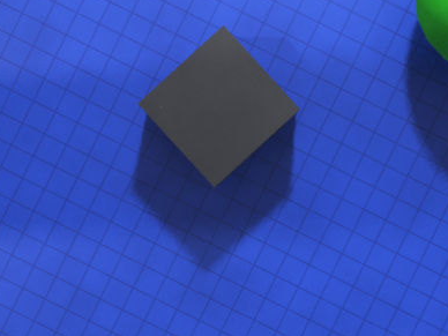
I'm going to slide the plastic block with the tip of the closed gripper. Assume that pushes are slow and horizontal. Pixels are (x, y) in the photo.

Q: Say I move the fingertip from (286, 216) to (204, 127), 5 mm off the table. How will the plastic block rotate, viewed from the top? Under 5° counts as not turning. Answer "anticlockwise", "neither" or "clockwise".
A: clockwise
